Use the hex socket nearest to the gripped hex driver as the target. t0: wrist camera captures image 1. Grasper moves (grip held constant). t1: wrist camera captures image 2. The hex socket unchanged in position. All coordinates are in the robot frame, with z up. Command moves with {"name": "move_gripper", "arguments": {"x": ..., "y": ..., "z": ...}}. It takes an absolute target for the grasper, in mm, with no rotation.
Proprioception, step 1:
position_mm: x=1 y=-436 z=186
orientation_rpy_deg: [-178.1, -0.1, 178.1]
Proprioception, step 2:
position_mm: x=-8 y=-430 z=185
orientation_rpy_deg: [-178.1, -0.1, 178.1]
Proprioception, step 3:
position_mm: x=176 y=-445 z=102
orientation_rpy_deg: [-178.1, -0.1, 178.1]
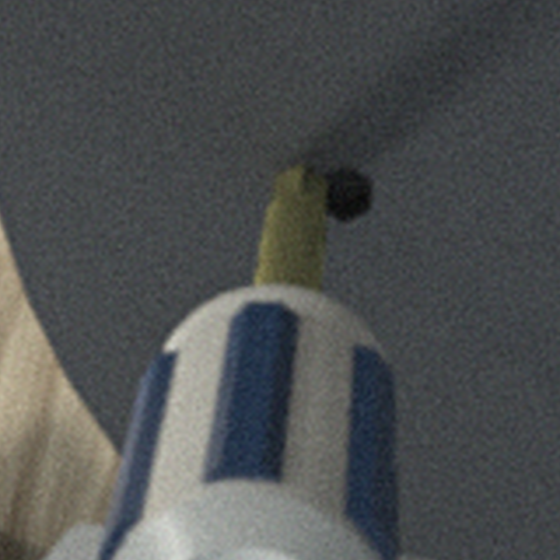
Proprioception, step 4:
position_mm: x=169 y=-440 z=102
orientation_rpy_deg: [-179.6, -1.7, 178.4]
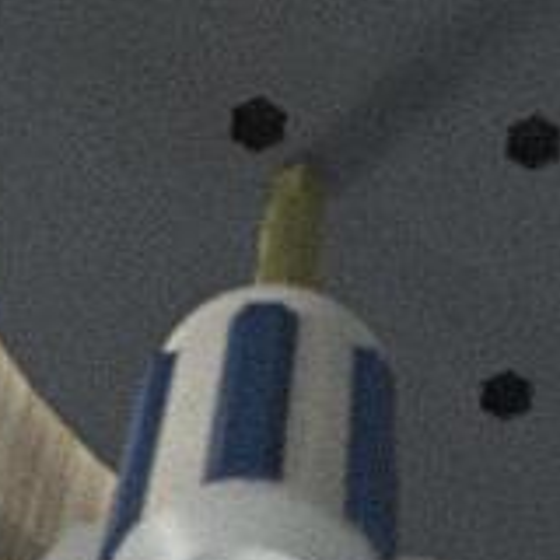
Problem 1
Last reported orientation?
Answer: [-179.6, -1.7, 178.4]
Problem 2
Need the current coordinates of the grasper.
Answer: x=169 y=-440 z=102
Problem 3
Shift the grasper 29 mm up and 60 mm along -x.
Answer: {"name": "move_gripper", "arguments": {"x": 109, "y": -440, "z": 131}}
